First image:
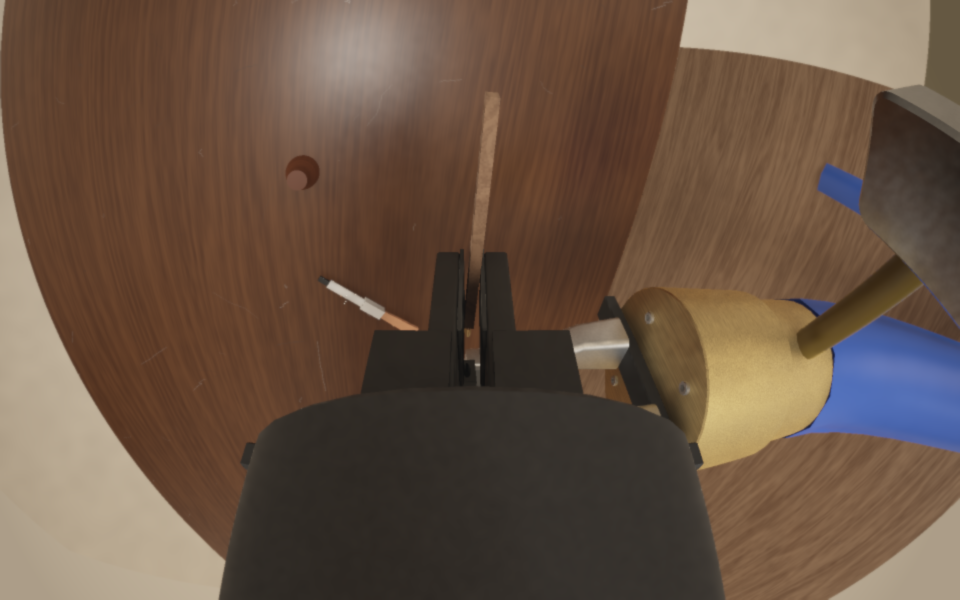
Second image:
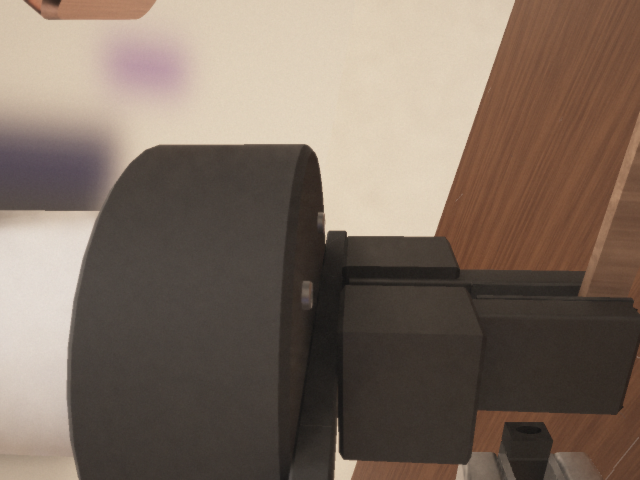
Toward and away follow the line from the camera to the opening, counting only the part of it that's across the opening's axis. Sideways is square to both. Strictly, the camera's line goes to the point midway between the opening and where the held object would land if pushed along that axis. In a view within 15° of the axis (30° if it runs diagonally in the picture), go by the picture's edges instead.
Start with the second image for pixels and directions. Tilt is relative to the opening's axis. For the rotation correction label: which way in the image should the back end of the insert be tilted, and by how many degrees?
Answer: Left, 3.6°
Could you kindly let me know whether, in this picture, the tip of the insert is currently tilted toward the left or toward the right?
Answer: The tip is tilted toward the left.
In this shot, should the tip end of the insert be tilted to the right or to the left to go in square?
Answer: It should be tilted to the right.
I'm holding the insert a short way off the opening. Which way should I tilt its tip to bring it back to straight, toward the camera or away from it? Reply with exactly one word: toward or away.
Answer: toward
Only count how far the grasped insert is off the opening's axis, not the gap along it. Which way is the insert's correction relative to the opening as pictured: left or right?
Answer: Left
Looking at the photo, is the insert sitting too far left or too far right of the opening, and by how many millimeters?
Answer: Too far right, 6 mm
